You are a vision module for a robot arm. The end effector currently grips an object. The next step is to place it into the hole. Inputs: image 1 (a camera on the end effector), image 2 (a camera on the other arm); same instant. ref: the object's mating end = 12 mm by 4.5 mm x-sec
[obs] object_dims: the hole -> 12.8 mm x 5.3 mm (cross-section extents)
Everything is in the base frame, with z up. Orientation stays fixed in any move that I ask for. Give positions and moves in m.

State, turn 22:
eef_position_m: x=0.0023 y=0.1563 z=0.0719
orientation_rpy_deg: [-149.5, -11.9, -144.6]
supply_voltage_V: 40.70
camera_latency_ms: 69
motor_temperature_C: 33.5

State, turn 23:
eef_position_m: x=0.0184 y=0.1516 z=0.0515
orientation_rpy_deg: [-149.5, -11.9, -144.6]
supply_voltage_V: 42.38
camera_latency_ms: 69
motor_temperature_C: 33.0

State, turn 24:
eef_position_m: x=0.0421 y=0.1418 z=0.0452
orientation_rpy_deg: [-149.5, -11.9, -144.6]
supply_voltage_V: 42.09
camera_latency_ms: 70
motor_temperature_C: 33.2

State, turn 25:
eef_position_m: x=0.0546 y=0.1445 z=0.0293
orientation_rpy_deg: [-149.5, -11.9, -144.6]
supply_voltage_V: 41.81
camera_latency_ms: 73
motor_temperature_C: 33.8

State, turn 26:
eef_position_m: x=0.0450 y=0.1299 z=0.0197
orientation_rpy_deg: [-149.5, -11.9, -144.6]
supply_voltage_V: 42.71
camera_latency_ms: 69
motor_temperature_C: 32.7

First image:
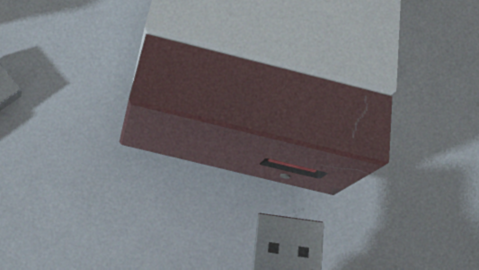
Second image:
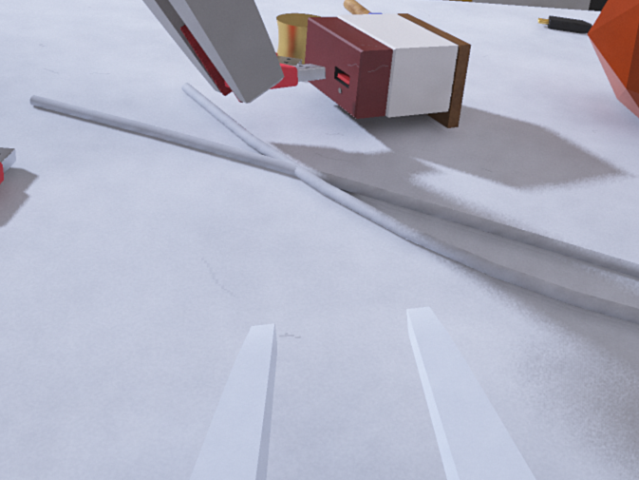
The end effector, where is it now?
x=0.0450 y=0.1299 z=0.0197

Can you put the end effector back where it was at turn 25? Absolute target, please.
x=0.0546 y=0.1445 z=0.0293
